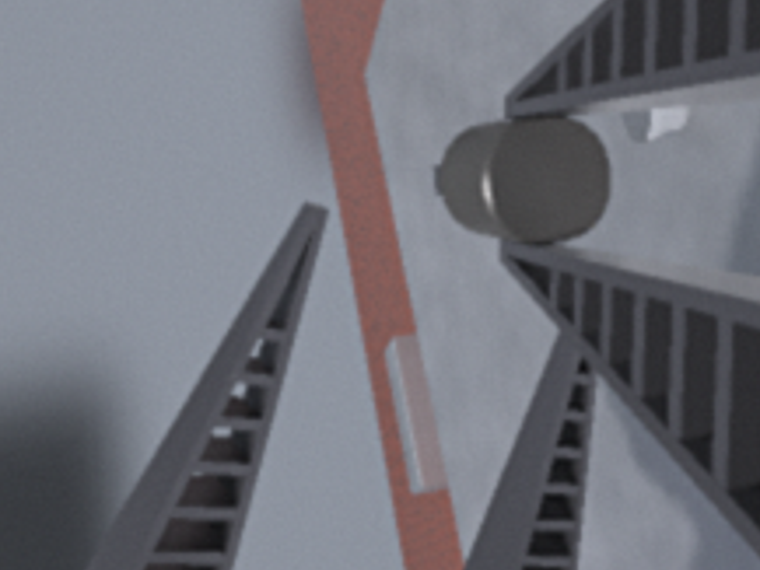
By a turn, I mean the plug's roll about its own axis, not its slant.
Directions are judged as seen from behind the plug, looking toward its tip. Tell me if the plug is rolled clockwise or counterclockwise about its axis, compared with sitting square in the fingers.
Counterclockwise

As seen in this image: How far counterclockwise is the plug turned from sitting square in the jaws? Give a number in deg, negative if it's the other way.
8

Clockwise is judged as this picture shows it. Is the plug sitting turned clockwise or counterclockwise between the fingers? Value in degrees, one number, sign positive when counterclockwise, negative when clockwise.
8
